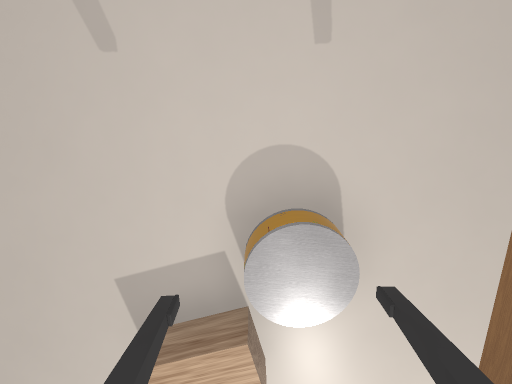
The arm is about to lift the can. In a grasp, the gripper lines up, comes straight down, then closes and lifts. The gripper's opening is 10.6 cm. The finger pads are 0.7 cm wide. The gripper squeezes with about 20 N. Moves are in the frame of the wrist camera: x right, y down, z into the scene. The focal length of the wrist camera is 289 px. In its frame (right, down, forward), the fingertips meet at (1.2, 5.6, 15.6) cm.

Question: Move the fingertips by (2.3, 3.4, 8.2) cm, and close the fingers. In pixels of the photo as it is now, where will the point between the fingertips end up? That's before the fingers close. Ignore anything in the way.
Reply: (298, 300)

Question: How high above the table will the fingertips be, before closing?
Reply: 1.6 cm

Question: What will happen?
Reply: A finger catches its edge, and pushes it aside.

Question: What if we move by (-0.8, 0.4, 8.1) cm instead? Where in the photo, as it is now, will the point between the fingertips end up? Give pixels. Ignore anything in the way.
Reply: (261, 265)
